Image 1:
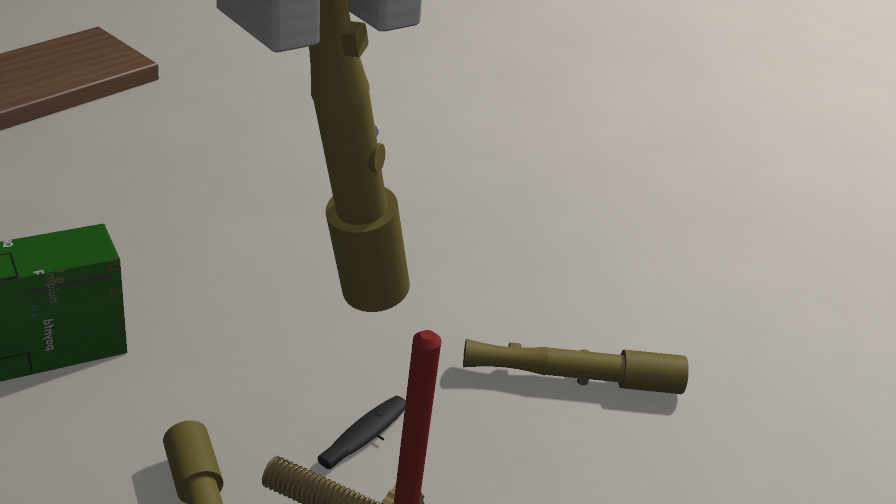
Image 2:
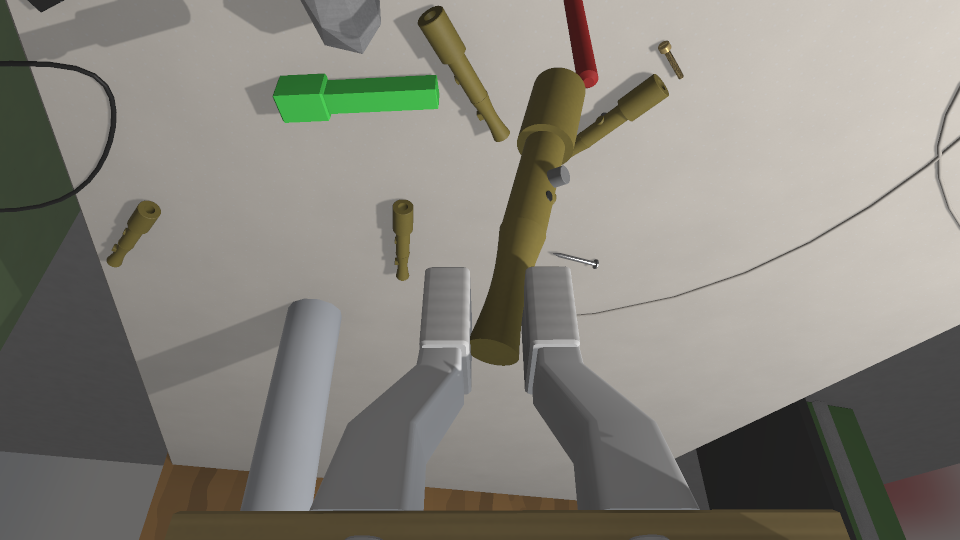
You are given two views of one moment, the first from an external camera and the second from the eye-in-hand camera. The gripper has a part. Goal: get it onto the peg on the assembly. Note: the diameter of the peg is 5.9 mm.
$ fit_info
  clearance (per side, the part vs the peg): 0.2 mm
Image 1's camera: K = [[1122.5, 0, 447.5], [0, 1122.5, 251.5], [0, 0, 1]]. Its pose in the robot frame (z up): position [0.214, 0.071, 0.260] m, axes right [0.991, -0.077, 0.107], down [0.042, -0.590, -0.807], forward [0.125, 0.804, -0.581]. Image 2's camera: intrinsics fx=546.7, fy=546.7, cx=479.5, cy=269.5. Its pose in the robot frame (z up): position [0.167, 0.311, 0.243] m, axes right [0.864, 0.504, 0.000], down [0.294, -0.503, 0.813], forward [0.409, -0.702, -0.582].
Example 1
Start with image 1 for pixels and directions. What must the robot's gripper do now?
Swing the part's tail end 10° right and 9° away from the camera, pivoting on its leading end. Move the part 11.4 mm right and 1.0 mm away from the camera. Then slide it straight on.
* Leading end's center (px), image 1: (376, 288)
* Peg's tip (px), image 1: (427, 334)
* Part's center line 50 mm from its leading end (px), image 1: (338, 82)
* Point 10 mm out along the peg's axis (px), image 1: (432, 296)
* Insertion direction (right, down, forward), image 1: [-0.11, 0.81, 0.58]
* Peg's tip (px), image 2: (588, 82)
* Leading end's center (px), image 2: (559, 89)
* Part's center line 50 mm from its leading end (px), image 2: (521, 239)
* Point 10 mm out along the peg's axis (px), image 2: (592, 105)
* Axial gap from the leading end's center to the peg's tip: 11.4 mm
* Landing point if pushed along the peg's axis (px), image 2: (555, 63)
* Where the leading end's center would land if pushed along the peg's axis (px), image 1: (372, 332)
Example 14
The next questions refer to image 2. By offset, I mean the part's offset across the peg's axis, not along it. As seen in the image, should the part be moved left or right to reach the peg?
Right
